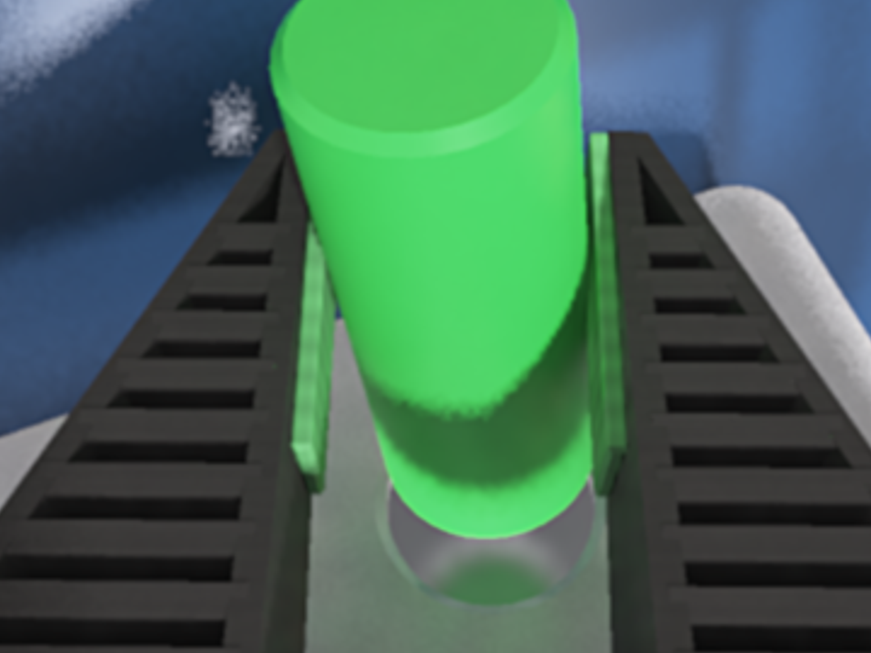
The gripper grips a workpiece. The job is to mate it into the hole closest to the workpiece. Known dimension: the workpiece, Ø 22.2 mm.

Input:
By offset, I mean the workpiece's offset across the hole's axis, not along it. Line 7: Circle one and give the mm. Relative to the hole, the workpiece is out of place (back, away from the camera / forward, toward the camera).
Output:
Back, away from the camera, 2 mm

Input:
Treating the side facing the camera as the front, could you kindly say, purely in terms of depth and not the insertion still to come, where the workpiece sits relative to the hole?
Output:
Behind it

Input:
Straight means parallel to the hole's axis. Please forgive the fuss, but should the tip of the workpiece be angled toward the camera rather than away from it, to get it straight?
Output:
No

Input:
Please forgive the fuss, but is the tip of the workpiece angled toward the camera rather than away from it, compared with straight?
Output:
Yes
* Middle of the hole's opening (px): (490, 496)
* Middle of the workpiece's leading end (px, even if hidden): (490, 442)
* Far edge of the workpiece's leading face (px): (489, 362)
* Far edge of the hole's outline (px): (487, 398)
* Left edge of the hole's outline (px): (385, 498)
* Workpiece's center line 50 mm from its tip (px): (434, 116)
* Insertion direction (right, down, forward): [0.04, 0.57, 0.82]
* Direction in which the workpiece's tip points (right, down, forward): [0.11, 0.66, 0.74]
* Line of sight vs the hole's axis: 20°
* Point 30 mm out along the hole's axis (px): (486, 379)
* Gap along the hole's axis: 10 mm
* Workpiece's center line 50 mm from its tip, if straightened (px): (483, 177)
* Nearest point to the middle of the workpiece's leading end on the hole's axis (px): (489, 462)
